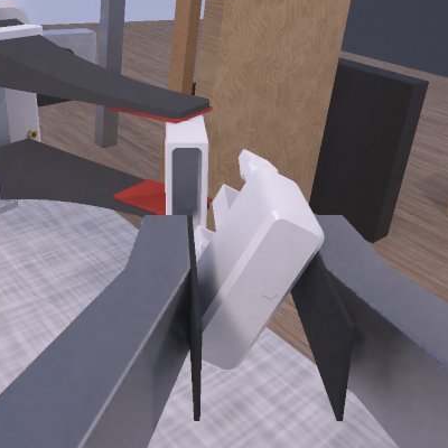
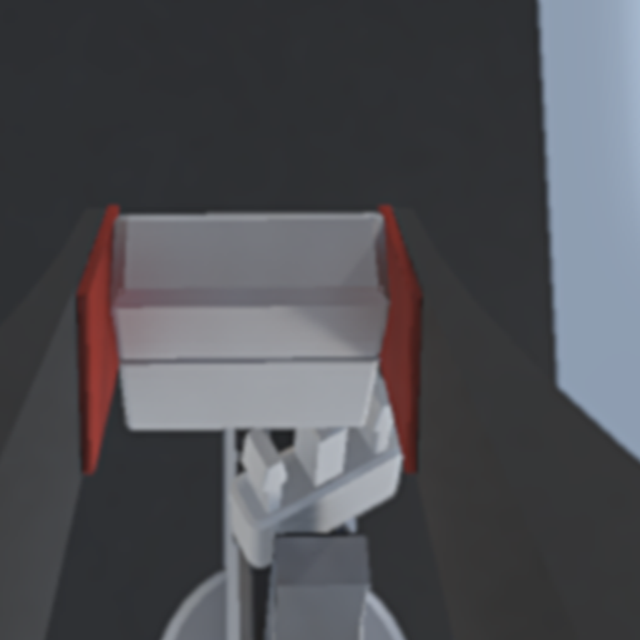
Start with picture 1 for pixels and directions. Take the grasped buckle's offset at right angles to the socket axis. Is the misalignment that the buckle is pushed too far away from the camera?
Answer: No
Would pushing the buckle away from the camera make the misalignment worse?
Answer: No
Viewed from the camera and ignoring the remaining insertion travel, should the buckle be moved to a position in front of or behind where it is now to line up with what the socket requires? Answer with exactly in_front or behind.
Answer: behind
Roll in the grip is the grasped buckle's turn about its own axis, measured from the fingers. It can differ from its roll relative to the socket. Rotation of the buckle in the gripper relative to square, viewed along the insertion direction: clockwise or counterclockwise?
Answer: Clockwise
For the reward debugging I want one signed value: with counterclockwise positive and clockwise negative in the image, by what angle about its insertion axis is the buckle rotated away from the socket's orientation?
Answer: -27°
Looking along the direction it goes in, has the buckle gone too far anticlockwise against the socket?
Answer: No
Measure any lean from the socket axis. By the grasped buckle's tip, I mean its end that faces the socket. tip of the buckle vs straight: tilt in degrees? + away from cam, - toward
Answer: +2°
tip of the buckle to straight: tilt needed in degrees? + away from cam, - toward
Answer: -2°
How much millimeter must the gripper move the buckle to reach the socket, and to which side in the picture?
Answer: 10 mm to the left
